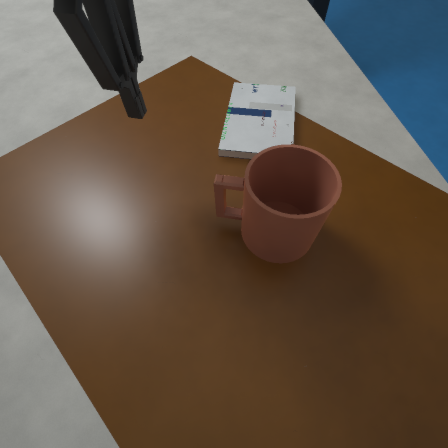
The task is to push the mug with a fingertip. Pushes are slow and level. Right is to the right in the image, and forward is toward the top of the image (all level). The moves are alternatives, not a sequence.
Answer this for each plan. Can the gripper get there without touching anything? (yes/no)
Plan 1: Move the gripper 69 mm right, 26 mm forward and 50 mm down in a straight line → yes
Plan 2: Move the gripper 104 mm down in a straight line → no
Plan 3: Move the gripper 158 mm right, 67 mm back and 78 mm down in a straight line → no
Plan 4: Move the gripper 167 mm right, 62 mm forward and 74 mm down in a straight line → yes
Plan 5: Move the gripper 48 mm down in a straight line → yes
